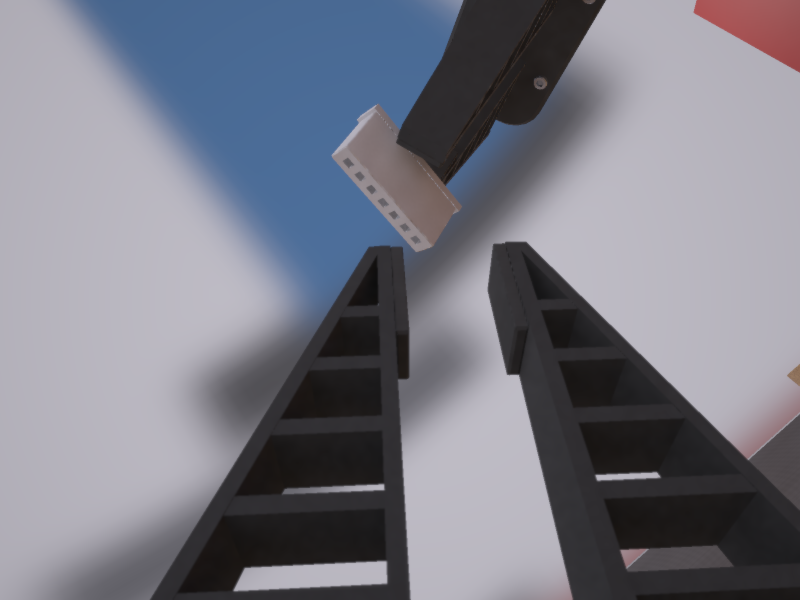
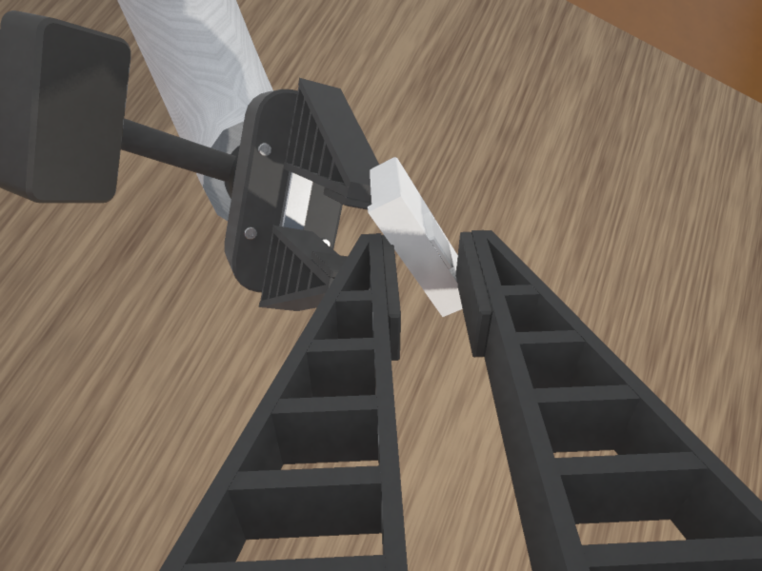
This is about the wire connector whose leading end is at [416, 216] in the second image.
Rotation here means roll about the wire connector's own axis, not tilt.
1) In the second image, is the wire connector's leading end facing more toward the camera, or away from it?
Away
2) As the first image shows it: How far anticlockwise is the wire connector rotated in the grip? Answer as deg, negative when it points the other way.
-29.1
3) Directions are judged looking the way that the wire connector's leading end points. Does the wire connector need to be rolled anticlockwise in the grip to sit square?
No
